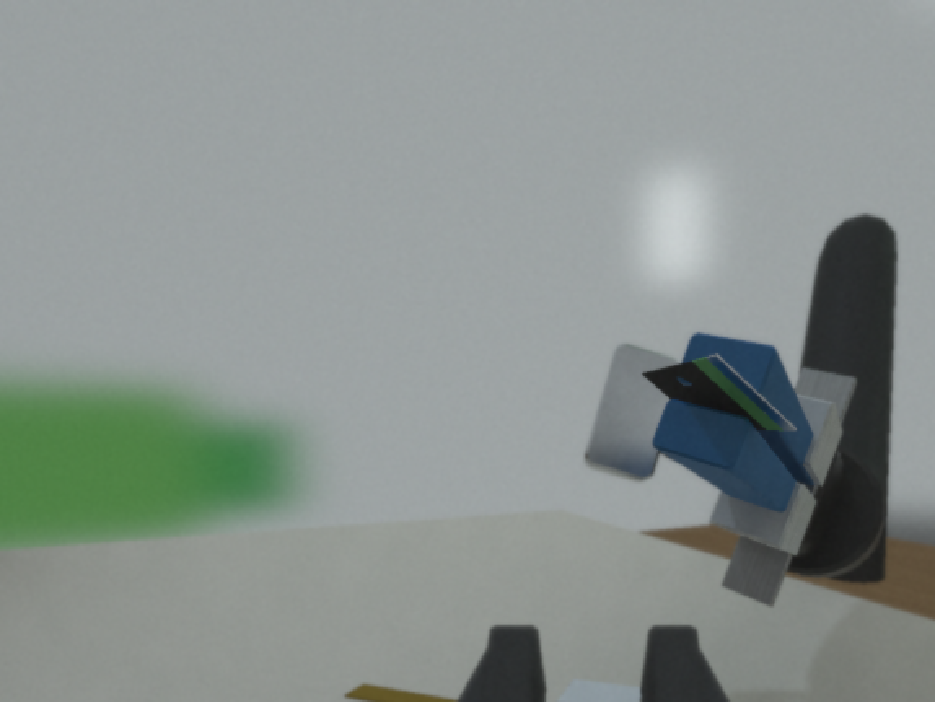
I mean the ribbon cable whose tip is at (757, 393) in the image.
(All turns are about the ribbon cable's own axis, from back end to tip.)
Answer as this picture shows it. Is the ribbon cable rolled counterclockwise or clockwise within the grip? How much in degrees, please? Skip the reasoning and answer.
Clockwise, 16°

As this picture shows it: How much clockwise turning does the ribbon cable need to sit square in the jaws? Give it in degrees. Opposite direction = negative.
-16

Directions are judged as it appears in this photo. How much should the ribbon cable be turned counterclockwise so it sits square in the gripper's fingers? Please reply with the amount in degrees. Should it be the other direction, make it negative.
16

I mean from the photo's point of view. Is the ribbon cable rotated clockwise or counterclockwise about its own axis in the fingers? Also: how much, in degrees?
Clockwise, 16°
